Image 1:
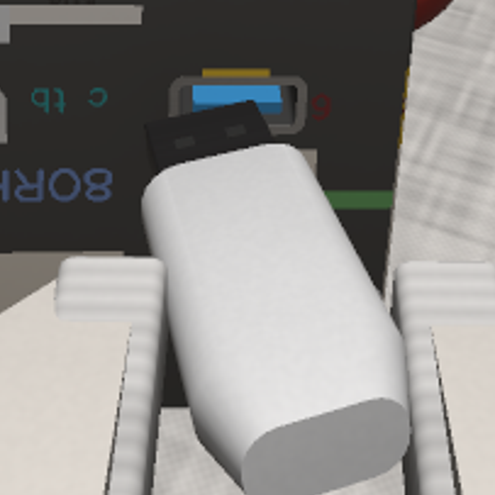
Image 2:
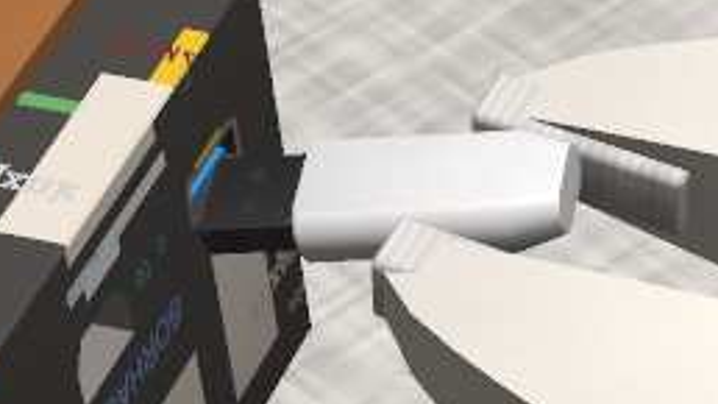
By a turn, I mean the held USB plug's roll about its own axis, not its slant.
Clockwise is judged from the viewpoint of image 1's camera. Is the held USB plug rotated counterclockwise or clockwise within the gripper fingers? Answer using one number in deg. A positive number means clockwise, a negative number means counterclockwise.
-6

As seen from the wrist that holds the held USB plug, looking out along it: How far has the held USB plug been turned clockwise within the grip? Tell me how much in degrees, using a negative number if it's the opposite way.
-6
